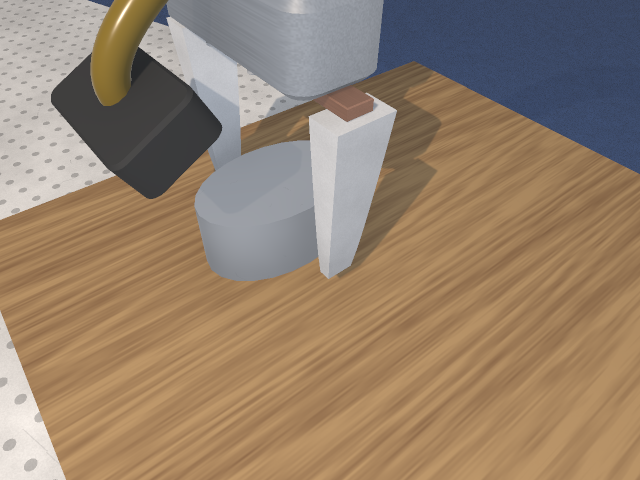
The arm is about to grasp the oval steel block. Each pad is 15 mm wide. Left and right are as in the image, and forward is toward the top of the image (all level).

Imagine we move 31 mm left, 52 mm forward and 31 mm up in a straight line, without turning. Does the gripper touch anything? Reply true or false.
true
